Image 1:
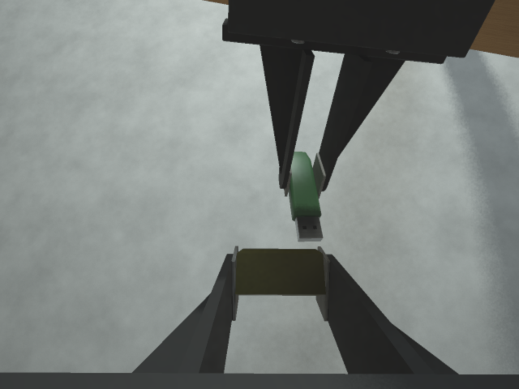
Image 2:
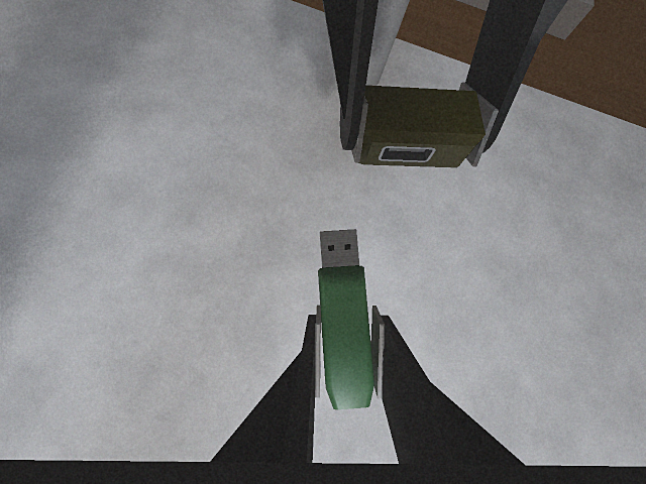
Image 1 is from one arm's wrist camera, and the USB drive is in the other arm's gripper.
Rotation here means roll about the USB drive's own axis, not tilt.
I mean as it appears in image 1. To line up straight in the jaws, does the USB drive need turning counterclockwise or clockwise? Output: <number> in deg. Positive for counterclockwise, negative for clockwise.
-1
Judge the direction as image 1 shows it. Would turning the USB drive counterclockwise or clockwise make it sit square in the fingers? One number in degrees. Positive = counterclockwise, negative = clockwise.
-1
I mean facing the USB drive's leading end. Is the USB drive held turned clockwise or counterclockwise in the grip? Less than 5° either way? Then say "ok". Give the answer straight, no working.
ok
